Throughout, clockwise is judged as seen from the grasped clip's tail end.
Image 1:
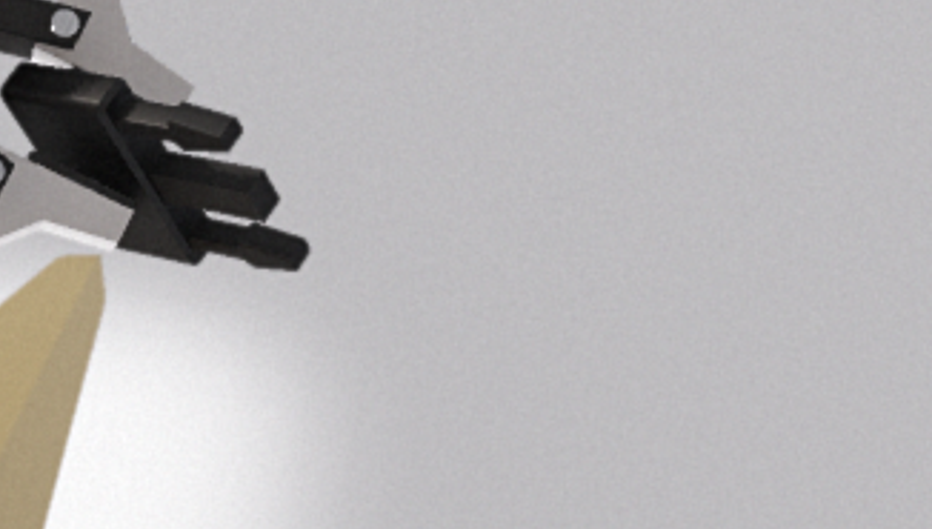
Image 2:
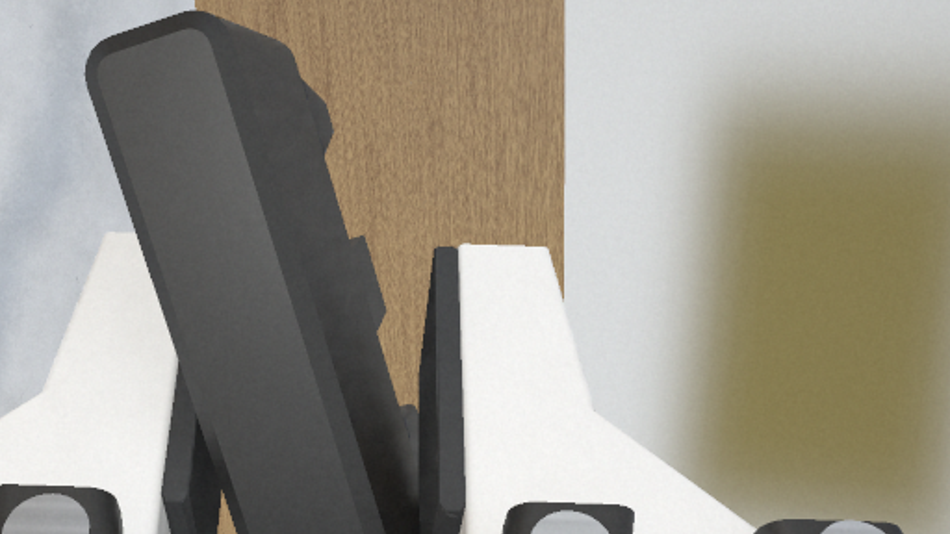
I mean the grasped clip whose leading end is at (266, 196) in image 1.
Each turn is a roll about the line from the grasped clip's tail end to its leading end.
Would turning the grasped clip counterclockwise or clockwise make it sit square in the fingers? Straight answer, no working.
Clockwise

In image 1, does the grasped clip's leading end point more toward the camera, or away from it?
Toward

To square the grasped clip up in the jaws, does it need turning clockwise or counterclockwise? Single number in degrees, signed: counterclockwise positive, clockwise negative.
-18.7
